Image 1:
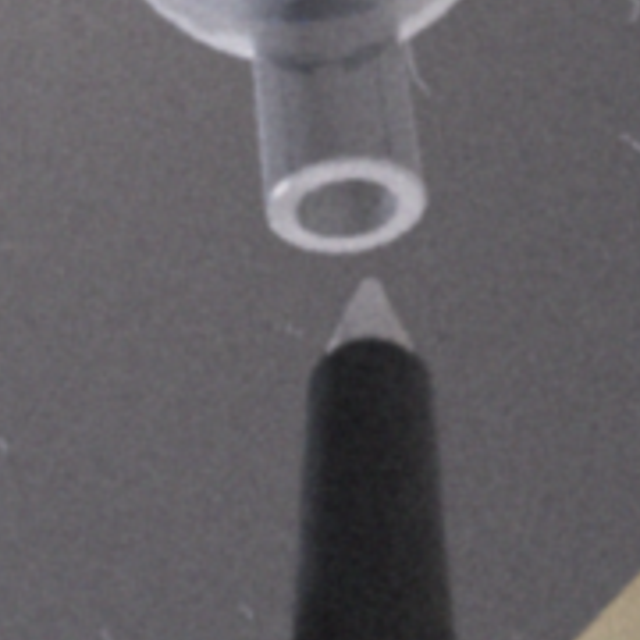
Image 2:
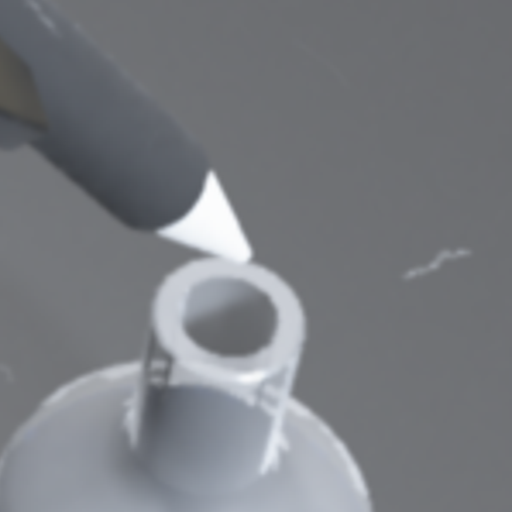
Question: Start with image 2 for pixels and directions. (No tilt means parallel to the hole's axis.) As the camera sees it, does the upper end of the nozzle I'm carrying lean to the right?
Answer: No
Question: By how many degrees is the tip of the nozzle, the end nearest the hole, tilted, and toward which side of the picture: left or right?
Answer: 25° to the right
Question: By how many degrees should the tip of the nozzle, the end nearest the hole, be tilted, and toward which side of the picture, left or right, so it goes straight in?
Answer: 25° to the left
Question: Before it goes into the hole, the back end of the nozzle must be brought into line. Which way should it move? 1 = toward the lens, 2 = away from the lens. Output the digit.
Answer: 2
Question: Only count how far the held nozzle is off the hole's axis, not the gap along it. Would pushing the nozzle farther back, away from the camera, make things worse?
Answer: Yes
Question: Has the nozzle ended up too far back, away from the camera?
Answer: Yes
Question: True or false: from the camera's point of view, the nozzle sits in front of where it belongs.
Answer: False
